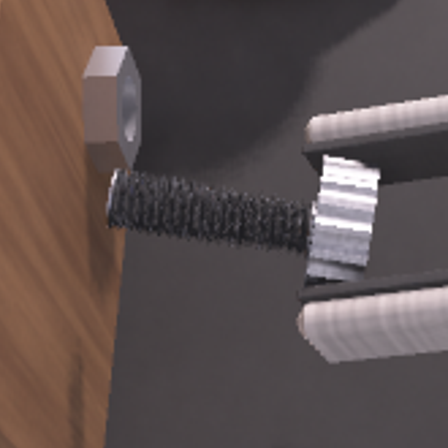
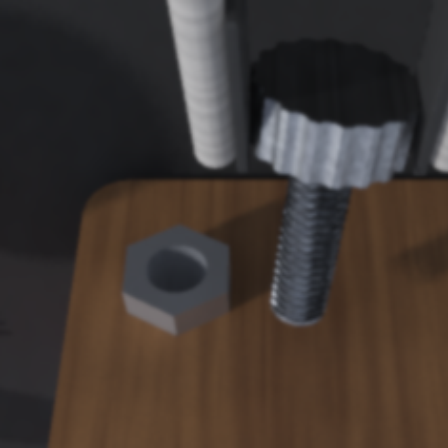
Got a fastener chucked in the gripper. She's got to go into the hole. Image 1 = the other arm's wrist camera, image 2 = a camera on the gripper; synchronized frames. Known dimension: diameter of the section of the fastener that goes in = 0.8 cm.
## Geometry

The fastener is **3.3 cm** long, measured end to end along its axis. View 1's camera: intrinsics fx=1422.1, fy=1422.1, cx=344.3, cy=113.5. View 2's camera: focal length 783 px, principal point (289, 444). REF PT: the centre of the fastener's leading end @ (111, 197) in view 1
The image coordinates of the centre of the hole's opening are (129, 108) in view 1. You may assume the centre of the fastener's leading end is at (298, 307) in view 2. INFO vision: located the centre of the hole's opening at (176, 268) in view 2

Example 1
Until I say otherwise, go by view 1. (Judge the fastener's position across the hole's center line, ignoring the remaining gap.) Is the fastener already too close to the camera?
Yes
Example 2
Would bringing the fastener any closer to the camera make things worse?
Yes
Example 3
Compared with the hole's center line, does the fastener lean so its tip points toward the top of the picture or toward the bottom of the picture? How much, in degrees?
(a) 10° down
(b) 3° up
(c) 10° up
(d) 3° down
c
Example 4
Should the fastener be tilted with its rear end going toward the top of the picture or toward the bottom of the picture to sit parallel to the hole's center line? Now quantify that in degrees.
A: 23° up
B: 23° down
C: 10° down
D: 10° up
D
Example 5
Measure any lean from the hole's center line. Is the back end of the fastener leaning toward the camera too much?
No
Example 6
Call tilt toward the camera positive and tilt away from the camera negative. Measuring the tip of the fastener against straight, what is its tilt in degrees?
+5°
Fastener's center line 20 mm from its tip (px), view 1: (266, 222)
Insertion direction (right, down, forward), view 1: [-1.00, 0.02, 0.07]
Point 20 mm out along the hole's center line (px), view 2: (158, 160)
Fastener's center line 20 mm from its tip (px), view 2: (320, 184)
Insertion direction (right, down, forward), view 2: [-0.01, 0.47, 0.88]
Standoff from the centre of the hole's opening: 0.9 mm
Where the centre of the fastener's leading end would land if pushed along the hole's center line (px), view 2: (298, 311)
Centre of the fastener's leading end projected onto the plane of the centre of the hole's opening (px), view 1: (104, 198)
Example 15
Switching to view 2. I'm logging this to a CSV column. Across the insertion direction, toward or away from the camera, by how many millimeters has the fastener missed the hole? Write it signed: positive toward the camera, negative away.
9.3
